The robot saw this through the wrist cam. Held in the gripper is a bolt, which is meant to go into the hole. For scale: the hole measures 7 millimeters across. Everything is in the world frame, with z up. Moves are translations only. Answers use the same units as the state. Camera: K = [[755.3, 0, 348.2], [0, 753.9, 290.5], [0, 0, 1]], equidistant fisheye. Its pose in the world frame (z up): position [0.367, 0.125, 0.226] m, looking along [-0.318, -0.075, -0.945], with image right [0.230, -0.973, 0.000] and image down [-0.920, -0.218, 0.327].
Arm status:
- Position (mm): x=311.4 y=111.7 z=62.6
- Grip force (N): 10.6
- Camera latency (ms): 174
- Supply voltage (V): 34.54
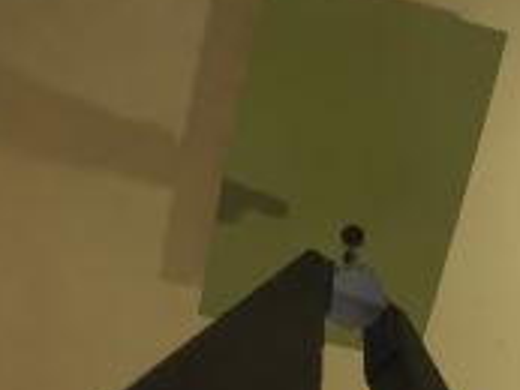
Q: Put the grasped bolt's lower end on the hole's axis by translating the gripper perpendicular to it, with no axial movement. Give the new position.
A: x=311.2 y=111.7 z=62.6

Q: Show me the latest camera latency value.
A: 174 ms

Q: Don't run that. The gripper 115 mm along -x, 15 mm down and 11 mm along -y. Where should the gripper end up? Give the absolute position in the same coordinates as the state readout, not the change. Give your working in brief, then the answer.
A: Now at x=311.4 y=111.7 z=62.6
Move by x=-115.0 y=-11.0 z=-15.0
x: 311.4 - 115.0 = 196.4
y: 111.7 - 11.0 = 100.7
z: 62.6 - 15.0 = 47.6
Answer: x=196.4 y=100.7 z=47.6
